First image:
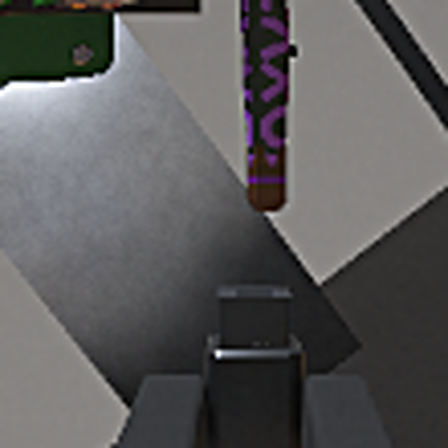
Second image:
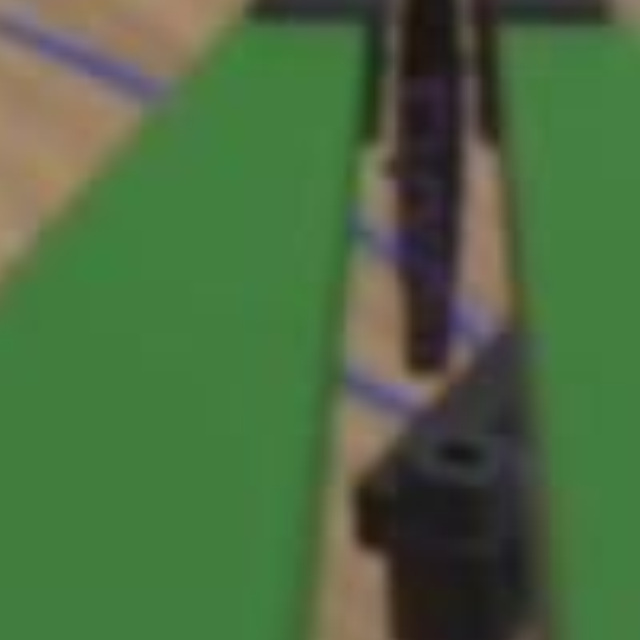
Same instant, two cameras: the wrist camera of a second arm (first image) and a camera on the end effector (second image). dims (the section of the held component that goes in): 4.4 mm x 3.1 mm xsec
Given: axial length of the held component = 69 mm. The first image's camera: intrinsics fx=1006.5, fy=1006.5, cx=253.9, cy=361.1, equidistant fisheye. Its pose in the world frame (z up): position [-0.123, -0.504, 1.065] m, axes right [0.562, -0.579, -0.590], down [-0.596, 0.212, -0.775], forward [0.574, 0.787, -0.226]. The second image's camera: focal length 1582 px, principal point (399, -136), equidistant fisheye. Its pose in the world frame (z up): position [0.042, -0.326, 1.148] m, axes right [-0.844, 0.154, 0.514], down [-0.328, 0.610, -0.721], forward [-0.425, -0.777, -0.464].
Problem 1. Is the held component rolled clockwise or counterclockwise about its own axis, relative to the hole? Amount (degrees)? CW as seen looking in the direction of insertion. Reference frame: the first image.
Hard to tell from this view: somewhere between 7° clockwise and 40° counterclockwise. I'd look again from closer, or from another side.
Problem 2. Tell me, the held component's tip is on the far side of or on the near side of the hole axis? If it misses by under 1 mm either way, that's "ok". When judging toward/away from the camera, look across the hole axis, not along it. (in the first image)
far side
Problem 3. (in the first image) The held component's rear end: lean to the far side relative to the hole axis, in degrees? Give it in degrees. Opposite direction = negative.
-1
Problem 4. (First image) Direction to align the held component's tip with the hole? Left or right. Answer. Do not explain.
left
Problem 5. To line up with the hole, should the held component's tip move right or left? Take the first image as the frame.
left
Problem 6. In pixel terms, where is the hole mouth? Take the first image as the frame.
(254, 292)
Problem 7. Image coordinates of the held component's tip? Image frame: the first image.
(267, 210)
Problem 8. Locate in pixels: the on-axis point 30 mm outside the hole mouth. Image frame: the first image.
(254, 60)
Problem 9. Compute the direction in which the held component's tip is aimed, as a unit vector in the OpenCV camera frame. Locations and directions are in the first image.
[0.01, 0.97, 0.25]
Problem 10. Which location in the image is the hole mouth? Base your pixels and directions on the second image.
(458, 453)
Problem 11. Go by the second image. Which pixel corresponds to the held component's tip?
(427, 372)
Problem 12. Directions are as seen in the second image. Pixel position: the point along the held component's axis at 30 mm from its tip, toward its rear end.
(430, 72)
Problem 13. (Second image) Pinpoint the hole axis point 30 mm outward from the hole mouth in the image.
(456, 177)
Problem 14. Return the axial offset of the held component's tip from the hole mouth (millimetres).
10 mm
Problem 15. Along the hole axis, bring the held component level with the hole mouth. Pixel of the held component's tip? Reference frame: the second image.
(428, 462)
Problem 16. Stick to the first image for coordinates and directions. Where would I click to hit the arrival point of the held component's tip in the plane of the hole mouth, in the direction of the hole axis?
(267, 289)
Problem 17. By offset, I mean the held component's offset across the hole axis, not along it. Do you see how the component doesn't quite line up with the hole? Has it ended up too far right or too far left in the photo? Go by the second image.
It's ended up too far left.
